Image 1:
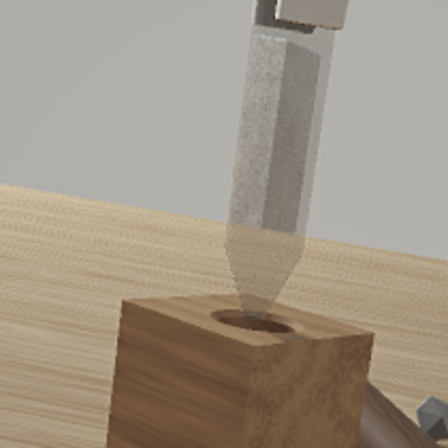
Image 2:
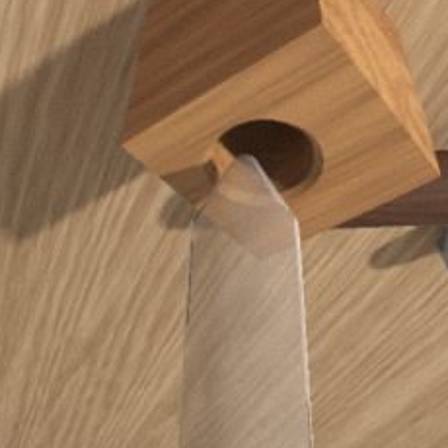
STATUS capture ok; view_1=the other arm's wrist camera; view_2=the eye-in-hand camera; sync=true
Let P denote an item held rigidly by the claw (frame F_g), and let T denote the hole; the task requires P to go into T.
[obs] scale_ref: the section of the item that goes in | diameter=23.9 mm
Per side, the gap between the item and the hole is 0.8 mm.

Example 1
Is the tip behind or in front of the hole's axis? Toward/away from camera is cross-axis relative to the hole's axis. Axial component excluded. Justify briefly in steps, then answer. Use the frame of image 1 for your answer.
Image 1: tip at x=253, y=317, hole at x=257, y=320
Image 2: tip at x=244, y=163, hole at x=263, y=164
Let g be the gap along the axis, d the offset away from image 1's camera, and s the offset to the right in image 1
s ≈ -1.2 mm
In image 1 it looks 0.8 mm out along the axis: 0.98 g + 0.2 d = 0.8
In image 2 it looks -4.7 mm across the axis (right is positive): 0.97 d - 0.23 s = -4.7
Solving: g = 1.9 mm, d = -5.1 mm
Answer: in front
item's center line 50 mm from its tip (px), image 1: x=276, y=152
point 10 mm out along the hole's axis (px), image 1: x=261, y=289
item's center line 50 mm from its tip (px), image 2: x=244, y=344
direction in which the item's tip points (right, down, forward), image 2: [-0.01, -0.72, 0.69]
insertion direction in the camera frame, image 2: [-0.01, -0.72, 0.69]
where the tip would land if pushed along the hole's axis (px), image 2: x=244, y=158
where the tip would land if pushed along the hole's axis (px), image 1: x=252, y=323
